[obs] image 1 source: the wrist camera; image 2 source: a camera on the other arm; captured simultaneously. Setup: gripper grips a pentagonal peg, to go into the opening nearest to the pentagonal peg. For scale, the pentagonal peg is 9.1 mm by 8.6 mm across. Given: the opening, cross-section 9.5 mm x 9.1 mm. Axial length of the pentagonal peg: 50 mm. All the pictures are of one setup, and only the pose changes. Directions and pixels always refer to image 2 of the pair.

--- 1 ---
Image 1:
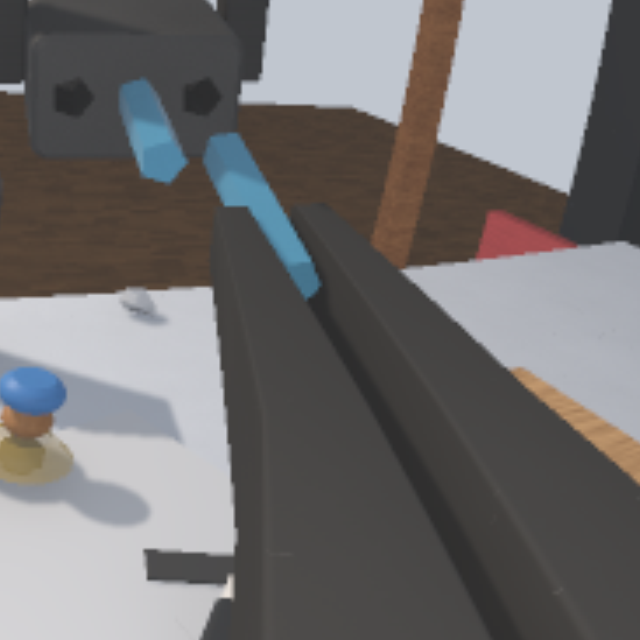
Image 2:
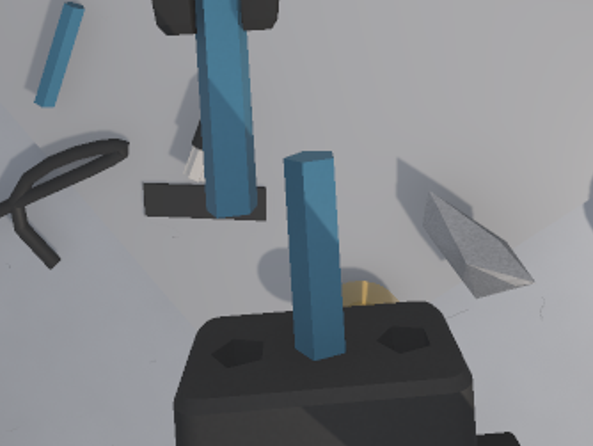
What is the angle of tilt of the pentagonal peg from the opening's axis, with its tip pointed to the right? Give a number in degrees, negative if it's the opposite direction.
0
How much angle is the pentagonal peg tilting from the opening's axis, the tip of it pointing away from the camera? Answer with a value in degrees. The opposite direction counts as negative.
0
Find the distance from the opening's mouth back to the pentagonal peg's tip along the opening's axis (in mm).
24.2 mm

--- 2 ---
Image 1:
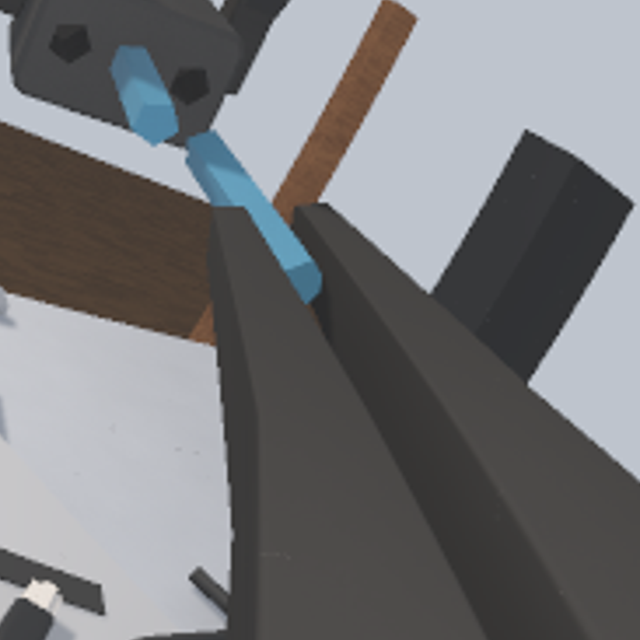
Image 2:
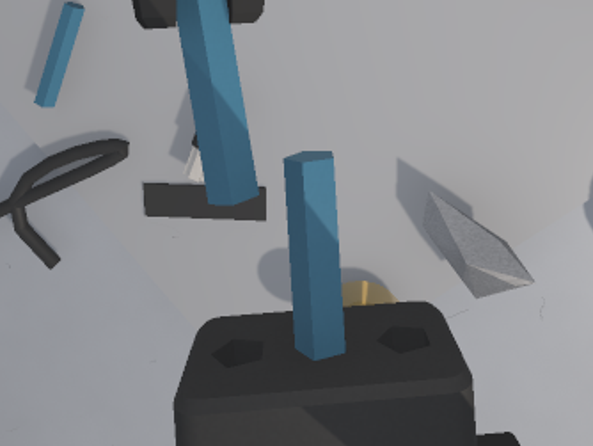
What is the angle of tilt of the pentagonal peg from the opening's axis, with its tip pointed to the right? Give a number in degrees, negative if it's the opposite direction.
6
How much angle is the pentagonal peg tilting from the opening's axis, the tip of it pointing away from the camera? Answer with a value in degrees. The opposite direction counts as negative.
0
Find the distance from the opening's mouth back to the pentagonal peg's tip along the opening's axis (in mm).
25.7 mm
